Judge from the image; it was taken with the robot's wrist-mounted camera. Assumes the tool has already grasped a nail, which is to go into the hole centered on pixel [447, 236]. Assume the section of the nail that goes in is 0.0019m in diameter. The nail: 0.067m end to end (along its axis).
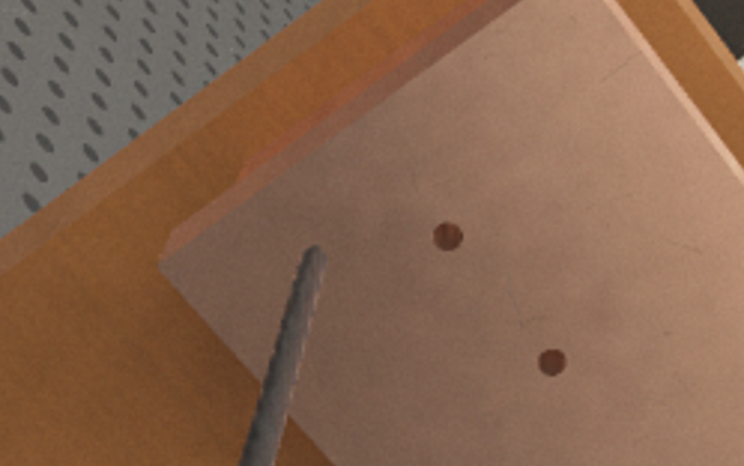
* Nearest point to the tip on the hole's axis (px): (443, 304)
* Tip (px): (318, 244)
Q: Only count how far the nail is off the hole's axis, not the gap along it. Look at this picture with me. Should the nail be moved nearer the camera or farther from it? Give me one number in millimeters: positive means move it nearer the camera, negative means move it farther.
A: -3 mm
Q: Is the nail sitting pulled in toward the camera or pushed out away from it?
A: Pulled in toward the camera, 3 mm.
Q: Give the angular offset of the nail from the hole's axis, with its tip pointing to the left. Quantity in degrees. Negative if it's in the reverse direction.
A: -0.7
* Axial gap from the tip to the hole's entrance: 13 mm
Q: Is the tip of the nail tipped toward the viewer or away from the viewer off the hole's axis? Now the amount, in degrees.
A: Away, 0.1 degrees
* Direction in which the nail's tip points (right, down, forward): [-0.03, -0.30, 0.95]
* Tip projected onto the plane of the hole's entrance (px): (333, 180)
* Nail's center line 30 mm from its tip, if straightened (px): (266, 454)
